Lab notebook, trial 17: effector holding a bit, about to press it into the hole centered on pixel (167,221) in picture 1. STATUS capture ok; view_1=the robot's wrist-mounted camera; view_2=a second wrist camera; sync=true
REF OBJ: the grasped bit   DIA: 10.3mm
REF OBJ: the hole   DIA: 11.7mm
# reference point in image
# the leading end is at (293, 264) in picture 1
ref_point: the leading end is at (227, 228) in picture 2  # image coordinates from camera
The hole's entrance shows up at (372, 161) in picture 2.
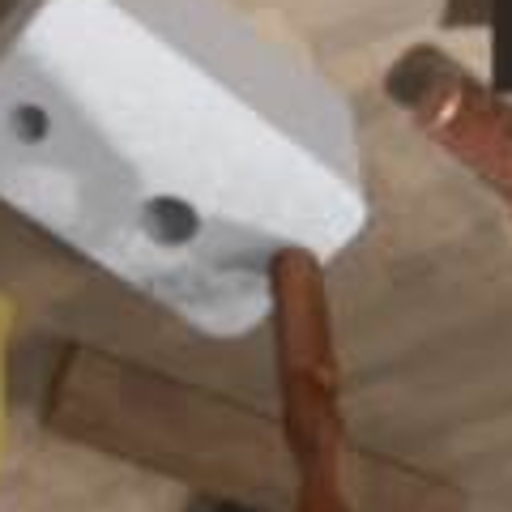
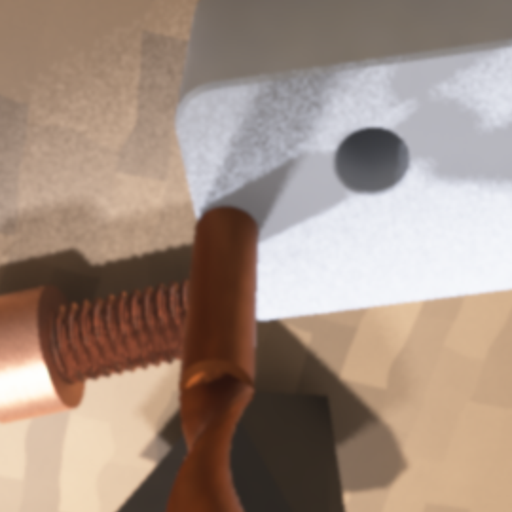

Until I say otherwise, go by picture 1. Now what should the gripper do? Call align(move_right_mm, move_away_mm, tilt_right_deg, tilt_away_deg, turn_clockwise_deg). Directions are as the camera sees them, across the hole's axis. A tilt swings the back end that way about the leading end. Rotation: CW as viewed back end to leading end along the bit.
align(-24.4, -8.7, -2, 3, 0)
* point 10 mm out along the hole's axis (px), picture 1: (163, 252)
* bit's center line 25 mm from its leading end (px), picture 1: (303, 343)
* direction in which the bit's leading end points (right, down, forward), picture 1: [-0.14, -0.55, 0.83]
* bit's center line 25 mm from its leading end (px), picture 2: (220, 329)
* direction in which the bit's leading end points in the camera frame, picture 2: [0.00, -0.58, 0.81]
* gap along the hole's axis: 0.04 cm
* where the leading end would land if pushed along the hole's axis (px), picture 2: (227, 227)
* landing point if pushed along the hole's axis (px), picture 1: (293, 263)
